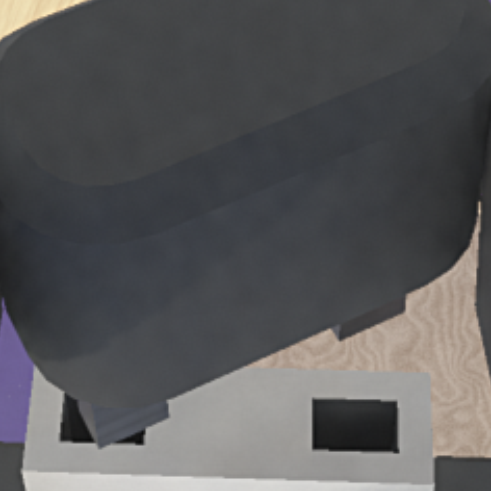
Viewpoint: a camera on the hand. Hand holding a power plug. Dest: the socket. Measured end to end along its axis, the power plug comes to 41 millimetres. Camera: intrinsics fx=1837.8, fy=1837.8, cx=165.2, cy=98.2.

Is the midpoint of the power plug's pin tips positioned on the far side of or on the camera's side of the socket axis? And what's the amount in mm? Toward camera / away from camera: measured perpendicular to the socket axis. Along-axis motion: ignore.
0.2 mm to the camera's side
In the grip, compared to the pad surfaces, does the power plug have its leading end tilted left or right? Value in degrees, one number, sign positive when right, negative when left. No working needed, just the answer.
+0.9
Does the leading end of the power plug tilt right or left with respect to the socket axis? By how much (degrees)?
0.9° right
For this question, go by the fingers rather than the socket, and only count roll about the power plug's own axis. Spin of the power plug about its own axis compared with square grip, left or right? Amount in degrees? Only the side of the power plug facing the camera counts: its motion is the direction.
26.0° right
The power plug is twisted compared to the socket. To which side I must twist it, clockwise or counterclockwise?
Clockwise
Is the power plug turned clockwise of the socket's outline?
No.
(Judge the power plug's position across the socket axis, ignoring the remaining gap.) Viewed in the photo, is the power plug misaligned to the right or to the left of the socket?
Right
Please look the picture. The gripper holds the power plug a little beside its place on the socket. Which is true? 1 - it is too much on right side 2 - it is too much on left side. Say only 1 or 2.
1
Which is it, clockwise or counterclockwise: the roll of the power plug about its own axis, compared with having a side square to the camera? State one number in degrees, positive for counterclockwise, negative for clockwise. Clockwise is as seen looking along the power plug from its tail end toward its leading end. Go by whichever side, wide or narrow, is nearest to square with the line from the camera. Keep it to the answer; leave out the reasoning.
+24.9
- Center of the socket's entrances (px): (228, 421)
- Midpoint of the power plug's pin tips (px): (244, 363)
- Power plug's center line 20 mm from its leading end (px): (239, 225)
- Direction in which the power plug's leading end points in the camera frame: [0.05, 0.63, 0.78]
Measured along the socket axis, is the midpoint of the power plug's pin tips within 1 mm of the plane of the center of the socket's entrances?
No
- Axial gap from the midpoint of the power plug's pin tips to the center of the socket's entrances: 9.9 mm
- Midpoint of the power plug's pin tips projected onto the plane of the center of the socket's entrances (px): (245, 423)
